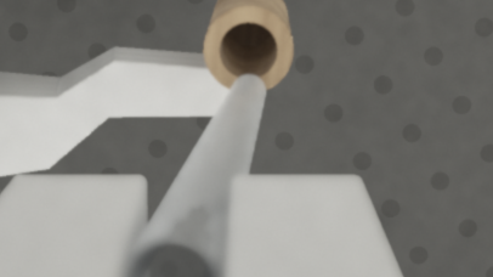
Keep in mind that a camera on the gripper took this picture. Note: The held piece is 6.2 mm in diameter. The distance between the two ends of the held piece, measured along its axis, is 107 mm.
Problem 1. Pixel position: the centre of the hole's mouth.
[248, 50]

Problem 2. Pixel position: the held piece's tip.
[248, 91]

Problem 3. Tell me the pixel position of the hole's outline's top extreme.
[248, 22]

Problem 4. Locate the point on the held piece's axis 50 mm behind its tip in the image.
[230, 136]

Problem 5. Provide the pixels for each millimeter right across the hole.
5.5

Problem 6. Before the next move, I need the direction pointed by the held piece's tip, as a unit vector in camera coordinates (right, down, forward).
[-0.03, 0.00, 1.00]

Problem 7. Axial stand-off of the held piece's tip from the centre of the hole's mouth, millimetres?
Hard to tell when looking along the axis: roughly 0 to 5 mm. A side view would settle it.

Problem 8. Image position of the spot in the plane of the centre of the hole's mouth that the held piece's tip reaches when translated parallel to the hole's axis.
[248, 89]

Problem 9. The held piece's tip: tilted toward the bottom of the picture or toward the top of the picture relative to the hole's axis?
down

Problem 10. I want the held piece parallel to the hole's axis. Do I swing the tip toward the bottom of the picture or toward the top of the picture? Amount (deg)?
up, 8.4°

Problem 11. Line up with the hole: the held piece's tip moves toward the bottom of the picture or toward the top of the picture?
up

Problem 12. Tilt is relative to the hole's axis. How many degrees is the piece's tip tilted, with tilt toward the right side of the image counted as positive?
1.7°
